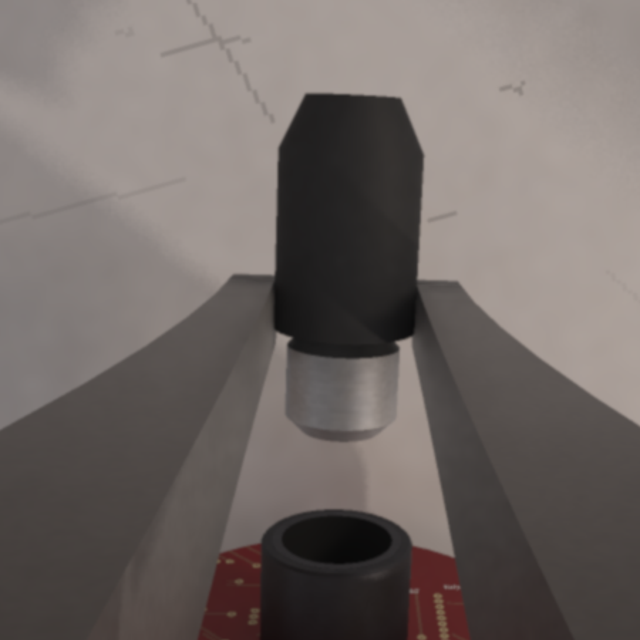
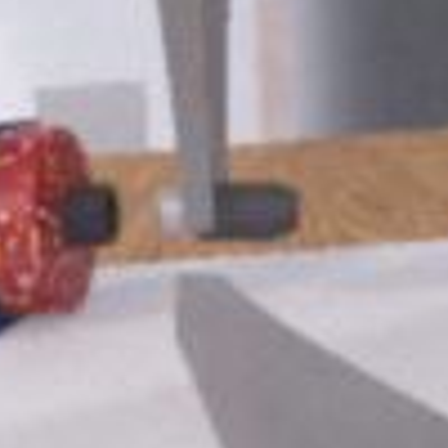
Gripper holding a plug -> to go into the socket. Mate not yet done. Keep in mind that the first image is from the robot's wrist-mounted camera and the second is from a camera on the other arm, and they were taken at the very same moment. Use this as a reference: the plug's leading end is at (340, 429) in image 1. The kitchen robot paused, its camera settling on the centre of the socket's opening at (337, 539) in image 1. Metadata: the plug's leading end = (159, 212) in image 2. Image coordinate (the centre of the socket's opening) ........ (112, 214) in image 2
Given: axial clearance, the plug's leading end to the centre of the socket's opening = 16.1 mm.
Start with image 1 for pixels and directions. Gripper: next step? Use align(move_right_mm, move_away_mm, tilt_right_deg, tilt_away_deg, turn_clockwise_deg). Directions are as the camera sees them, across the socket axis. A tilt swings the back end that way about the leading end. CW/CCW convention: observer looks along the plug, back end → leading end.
align(0.0, 0.0, -1, -2, 0)

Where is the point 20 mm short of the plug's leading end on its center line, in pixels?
(346, 284)

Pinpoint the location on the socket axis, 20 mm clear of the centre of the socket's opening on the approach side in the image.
(341, 402)

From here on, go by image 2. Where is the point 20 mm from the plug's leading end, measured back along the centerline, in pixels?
(220, 211)

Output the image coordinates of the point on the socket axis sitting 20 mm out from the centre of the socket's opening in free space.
(171, 211)

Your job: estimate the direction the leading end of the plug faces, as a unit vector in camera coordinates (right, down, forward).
[-0.95, -0.02, 0.32]

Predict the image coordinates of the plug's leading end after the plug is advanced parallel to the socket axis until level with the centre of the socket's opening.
(112, 214)

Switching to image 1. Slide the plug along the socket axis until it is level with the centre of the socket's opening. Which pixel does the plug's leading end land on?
(337, 538)
